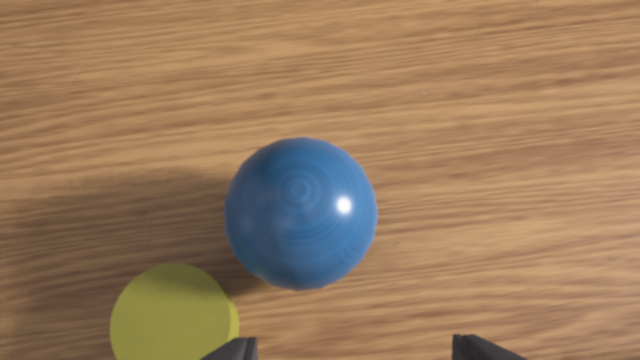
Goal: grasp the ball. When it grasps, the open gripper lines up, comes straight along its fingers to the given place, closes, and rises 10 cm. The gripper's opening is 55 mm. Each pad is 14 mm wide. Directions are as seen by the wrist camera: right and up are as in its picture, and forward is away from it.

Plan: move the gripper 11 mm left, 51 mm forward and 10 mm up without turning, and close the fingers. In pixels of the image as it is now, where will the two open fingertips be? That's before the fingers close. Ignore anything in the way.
(242, 289) and (389, 288)

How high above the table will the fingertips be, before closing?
31 mm

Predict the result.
A finger catches its edge, and pushes it aside.
